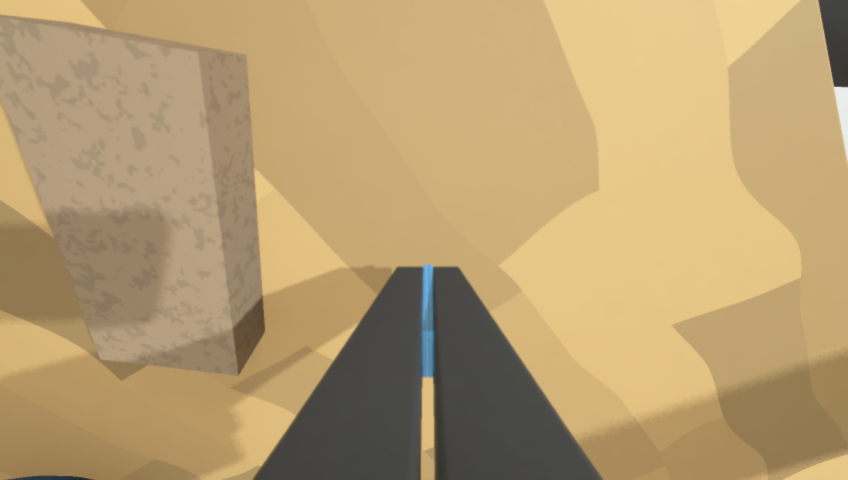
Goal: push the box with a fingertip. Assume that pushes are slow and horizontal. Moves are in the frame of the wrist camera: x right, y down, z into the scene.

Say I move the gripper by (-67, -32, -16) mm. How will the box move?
It slides, and turns counterclockwise by about 25° (seen from above).

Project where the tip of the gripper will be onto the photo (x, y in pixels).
(173, 169)

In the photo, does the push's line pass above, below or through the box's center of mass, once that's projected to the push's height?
Above it

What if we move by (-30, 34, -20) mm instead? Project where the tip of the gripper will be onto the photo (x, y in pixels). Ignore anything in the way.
(308, 429)

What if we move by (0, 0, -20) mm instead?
(428, 294)
